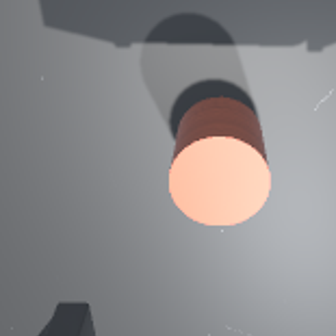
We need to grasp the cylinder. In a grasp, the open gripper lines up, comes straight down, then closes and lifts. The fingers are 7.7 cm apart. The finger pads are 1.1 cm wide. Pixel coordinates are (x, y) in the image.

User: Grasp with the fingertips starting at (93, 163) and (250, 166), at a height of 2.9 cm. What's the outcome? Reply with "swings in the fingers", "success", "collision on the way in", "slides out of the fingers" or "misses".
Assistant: collision on the way in
